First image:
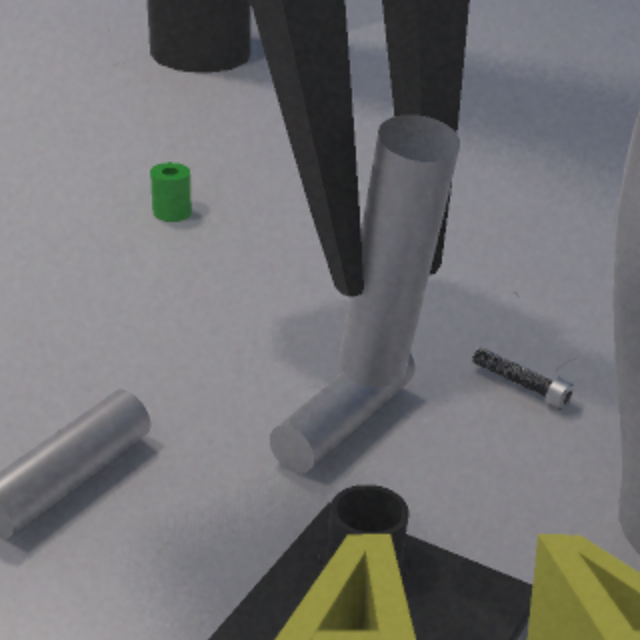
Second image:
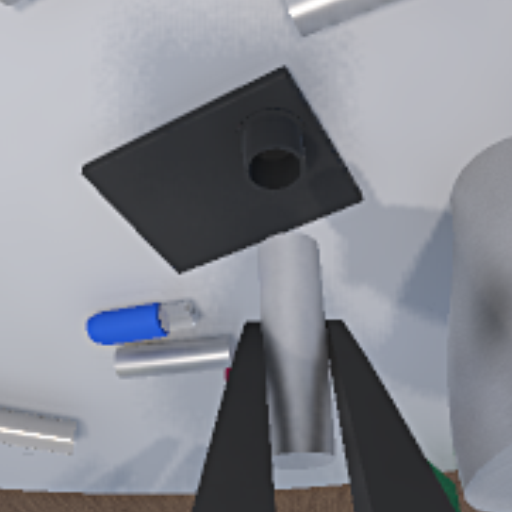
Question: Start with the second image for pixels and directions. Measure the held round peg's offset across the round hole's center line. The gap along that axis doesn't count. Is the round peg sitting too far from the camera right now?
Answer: No

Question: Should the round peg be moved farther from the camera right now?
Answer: Yes

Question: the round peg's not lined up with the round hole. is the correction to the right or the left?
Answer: to the left

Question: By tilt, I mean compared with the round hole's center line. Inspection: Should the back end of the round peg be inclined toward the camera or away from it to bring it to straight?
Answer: The back end should be inclined 9° toward the camera.
